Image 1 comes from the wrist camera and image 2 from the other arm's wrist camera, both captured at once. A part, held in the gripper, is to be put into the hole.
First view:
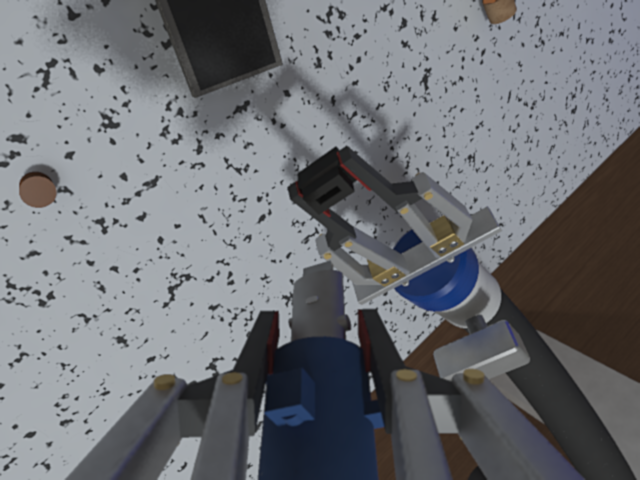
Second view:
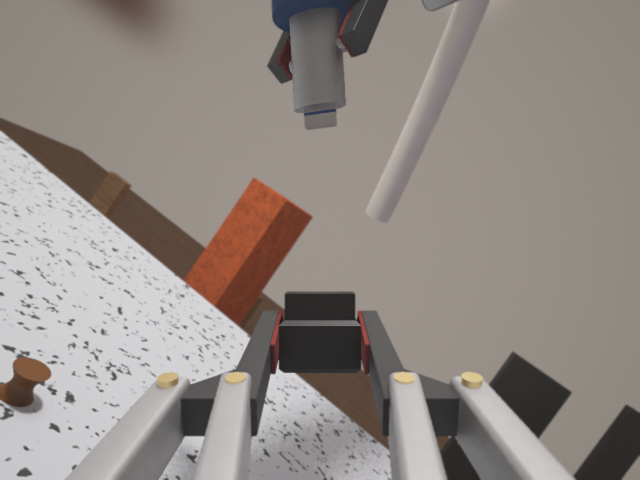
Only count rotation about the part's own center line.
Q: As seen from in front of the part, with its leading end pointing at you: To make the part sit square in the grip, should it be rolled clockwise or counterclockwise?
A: Counterclockwise
